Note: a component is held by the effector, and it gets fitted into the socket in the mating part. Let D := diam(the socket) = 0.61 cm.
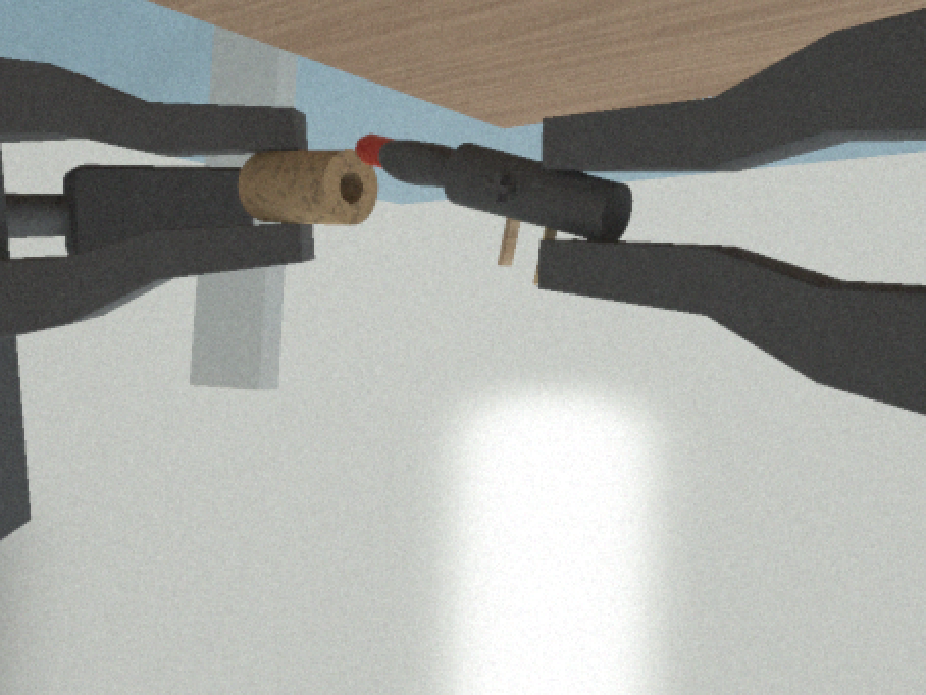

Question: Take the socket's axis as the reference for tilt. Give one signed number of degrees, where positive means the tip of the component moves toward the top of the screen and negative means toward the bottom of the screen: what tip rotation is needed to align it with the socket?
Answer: -12

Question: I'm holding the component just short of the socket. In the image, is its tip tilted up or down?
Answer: Up

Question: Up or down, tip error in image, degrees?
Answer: Up 12°

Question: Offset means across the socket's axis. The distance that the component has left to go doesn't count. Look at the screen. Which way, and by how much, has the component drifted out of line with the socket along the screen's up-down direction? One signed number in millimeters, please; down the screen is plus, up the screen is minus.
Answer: -7.5 mm

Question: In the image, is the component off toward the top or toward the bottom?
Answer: Top
